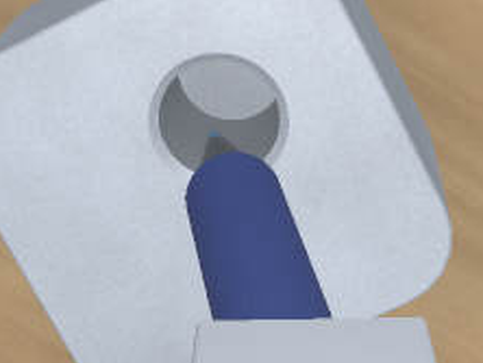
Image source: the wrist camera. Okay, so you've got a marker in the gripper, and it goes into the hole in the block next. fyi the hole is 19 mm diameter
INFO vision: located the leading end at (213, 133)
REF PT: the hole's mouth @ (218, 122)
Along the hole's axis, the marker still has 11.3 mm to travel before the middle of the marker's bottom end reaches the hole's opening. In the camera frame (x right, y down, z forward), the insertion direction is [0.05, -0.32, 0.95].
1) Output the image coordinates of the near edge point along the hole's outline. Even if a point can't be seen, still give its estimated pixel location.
(232, 64)
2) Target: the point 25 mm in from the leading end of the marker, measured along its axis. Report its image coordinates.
(232, 195)
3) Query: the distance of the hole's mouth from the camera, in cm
25.1 cm
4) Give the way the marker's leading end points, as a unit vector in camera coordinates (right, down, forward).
[-0.12, -0.37, 0.92]
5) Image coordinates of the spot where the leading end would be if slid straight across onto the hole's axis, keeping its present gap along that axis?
(213, 142)
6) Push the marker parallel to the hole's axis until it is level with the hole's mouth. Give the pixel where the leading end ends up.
(218, 114)
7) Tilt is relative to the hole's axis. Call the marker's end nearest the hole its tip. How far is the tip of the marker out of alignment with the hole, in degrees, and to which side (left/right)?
10.2 degrees, left
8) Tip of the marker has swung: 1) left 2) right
1
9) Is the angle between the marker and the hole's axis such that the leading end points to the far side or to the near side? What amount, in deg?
1.1 degrees to the near side
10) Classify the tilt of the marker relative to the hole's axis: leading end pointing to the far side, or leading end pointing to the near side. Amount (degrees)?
1.1 degrees to the near side
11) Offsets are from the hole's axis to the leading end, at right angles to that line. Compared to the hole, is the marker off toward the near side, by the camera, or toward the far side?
Toward the near side, 1.2 mm.
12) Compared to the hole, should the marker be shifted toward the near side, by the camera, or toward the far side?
Toward the far side, 1.2 mm.
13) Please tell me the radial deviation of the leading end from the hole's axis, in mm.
1.3
